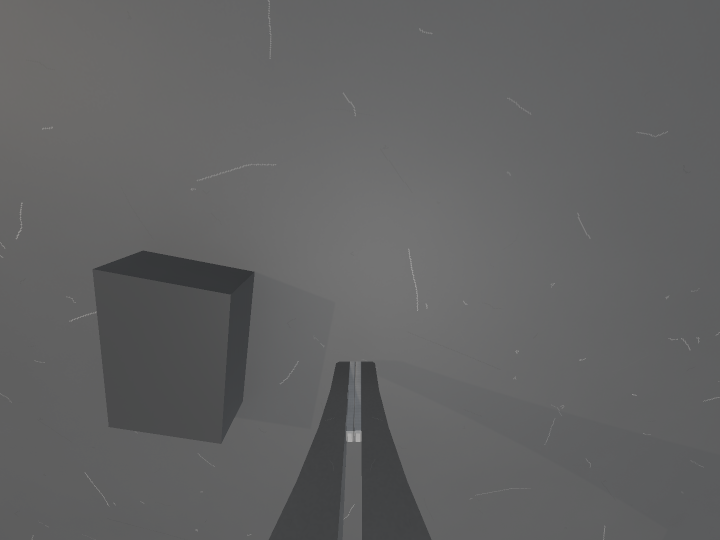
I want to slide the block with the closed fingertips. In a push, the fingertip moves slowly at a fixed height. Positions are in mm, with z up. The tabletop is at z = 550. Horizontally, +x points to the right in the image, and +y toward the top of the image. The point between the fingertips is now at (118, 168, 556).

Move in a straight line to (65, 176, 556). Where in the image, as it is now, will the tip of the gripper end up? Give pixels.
(216, 346)

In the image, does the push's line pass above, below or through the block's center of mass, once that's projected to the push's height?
Through it

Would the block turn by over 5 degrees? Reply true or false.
false
